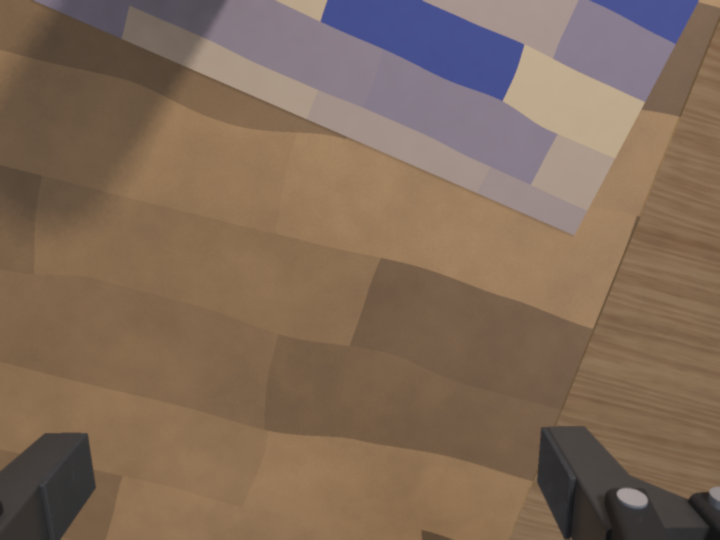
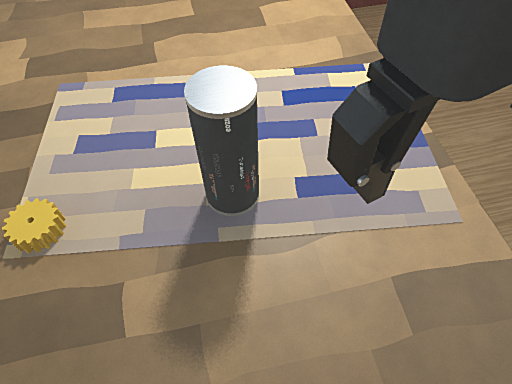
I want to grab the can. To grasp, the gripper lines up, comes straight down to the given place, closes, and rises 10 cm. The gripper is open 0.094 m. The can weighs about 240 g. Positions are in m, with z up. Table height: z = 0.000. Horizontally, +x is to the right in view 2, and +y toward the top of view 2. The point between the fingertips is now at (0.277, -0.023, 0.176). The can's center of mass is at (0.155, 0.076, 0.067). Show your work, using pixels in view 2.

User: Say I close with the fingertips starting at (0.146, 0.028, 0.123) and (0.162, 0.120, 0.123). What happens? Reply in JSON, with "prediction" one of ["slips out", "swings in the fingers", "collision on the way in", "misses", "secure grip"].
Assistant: Open fingertips: (205, 147) and (233, 63)
Their height above the table: 0.123 m
Way in: clear.
The fingers overlap it by 0.011 m from their tips.
Width at the pads: 0.052 m
Once gripped, the pads press on it head-on.
Weight: about 240 g
Center of mass: (227, 149), 0.002 m horizontally from the middle of where it's gripped
The pads can hold that.
Answer: {"prediction": "secure grip"}
